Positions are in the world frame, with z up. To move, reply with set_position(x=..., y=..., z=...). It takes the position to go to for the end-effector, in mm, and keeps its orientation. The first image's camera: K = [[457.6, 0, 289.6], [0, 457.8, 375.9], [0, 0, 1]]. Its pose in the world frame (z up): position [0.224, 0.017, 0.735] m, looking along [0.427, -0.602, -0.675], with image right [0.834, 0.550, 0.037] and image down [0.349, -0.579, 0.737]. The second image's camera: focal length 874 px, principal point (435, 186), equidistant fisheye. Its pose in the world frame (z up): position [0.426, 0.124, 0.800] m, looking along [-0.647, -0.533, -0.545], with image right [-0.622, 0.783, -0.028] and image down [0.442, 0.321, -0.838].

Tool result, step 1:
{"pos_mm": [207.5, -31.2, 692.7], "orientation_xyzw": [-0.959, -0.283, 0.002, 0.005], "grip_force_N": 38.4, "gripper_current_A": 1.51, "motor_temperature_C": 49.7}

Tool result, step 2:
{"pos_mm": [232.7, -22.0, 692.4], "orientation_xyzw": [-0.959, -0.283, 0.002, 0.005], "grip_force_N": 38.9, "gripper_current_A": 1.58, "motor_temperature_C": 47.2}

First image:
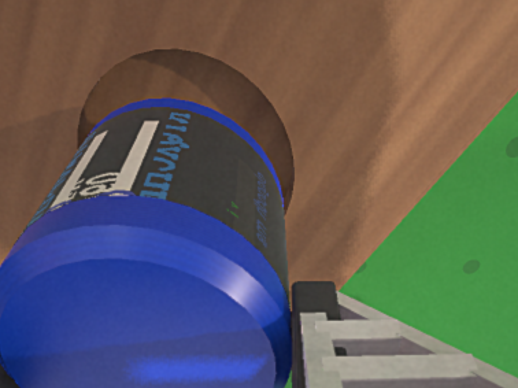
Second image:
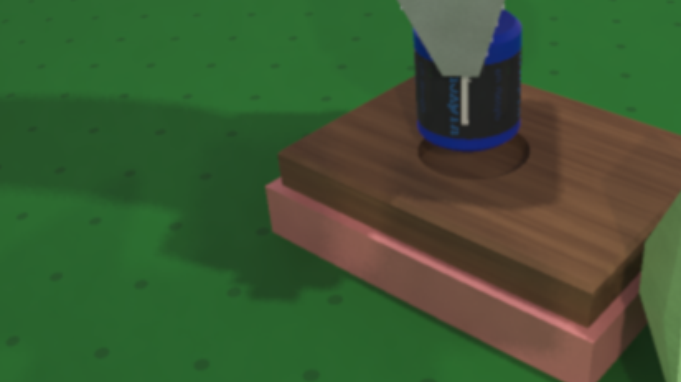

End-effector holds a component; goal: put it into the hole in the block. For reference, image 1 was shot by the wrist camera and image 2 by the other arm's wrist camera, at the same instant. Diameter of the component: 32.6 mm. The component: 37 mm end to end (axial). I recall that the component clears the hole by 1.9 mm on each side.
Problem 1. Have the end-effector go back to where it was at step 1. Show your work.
Now at [232.7, -22.0, 692.4]
Move by [-25.2, -9.2, 0.3]
x: 232.7 - 25.2 = 207.5
y: -22.0 - 9.2 = -31.2
z: 692.4 + 0.3 = 692.7
=> set_position(x=207.5, y=-31.2, z=692.7)

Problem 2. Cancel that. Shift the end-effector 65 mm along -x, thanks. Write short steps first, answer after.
Now at [232.7, -22.0, 692.4]
Move by [-65.0, 0.0, 0.0]
x: 232.7 - 65.0 = 167.7
y: -22.0 + 0.0 = -22.0
z: 692.4 + 0.0 = 692.4
=> set_position(x=167.7, y=-22.0, z=692.4)

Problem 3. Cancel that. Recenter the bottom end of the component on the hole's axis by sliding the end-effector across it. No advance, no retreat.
set_position(x=232.0, y=-20.4, z=692.4)

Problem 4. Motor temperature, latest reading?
47.2 C
